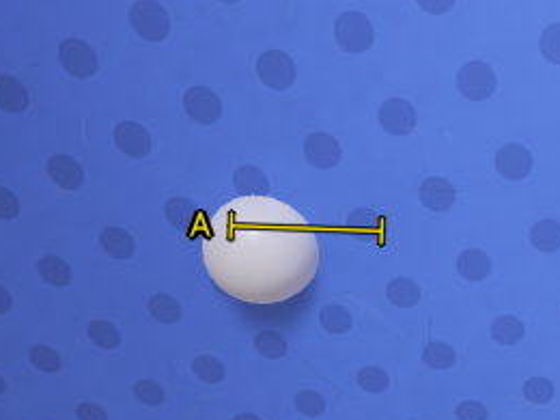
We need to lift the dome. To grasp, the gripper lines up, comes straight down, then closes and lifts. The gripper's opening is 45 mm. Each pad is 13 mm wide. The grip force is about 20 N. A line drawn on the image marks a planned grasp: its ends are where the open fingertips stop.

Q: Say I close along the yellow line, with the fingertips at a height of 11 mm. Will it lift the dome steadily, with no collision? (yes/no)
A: no
